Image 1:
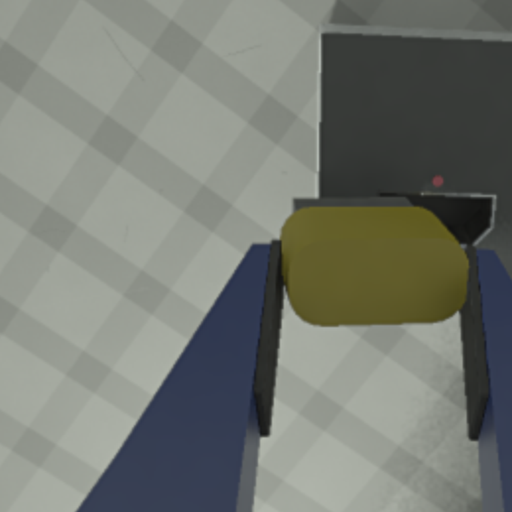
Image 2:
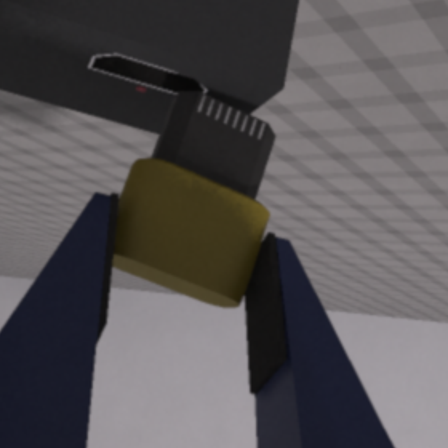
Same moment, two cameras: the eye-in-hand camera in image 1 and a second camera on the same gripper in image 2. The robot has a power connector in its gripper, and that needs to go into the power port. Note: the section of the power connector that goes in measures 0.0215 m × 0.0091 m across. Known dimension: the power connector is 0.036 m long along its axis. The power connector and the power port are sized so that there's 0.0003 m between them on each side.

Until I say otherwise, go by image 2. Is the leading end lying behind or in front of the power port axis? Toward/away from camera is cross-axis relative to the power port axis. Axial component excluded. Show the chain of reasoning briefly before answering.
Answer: Image 2: leading end at [227, 114], power port at [150, 75]
Image 1: leading end at [349, 220], power port at [435, 219]
Let g be the gap along the axis, d the offset away from image 2's camera, and s the offset to the right in image 2
s ≈ 16.3 mm
In image 2 it looks 3.9 mm out along the axis: 0.93 g + 0.37 d - 0.02 s = 3.9
In image 1 it looks -5.3 mm out along the axis: 0.24 g - 0.96 d - 0.16 s = -5.3
Solving: g = 3.1 mm, d = 3.6 mm
=> Behind
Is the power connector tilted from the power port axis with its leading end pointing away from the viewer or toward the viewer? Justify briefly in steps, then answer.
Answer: If it were straight, the power connector would be seen about 70° from end-on
It's seen about 65° from end-on
Its rear end leans 70 - 65 = 5° toward the viewer, so its leading end points away from the viewer
=> Away
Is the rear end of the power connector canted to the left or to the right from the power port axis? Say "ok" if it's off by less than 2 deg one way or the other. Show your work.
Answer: Leading end at [227, 114]
30 mm back along its center line: [179, 253]
If it were straight, that would be at [199, 260]
The difference has a component of 22.1 px to the left
At about 5.24 px/mm, that's 22.1 / 5.24 = 4.2 mm
Its rear end leans asin(4.2 / 30) = 8° that way, so its leading end points to the right
=> Left
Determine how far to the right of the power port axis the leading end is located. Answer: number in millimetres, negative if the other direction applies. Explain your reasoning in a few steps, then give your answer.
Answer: Leading end at [227, 114], power port at [150, 75]
Gap along the axis ≈ 3.2 mm
Pushed straight in, it lands at [230, 99]
Its miss has a component of 83.1 px to the right
Scale that way ≈ 5.09 px/mm
Offset = 83.1 / 5.09 = 16.3 mm
=> 16.3
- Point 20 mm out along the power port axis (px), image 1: [444, 245]
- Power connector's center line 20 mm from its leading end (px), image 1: [364, 251]
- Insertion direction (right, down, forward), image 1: [-0.04, -0.30, 0.95]
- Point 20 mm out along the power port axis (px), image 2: [129, 173]
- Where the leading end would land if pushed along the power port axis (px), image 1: [349, 216]
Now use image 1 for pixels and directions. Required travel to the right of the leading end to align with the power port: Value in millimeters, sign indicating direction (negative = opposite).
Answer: 16.7
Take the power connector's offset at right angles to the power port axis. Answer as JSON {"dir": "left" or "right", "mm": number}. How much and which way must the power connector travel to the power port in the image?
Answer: {"dir": "right", "mm": 16.7}
